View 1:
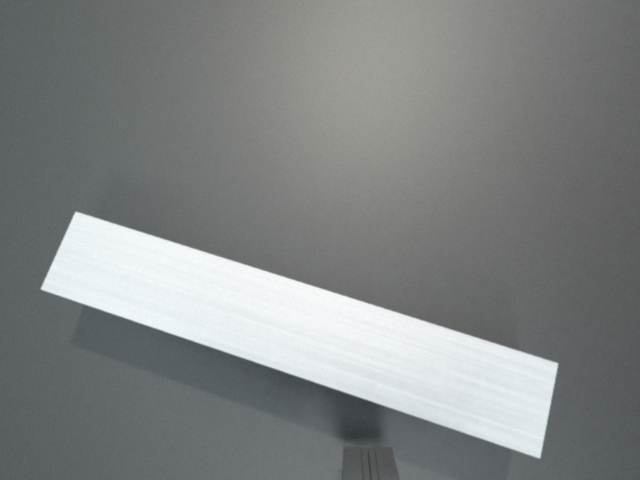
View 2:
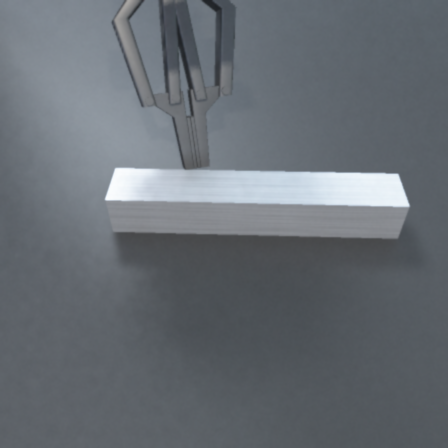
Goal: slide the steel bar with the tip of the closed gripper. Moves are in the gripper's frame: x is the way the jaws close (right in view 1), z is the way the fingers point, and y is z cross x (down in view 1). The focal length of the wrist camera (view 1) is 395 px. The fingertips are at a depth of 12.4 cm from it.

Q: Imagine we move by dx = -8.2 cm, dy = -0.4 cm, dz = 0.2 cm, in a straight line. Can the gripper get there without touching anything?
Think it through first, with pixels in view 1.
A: Path of the gripper's tip: [367, 462] to [114, 443]
Height above the table: 1.1 cm to 1.1 cm
Nothing is in the way.
Answer: Yes.
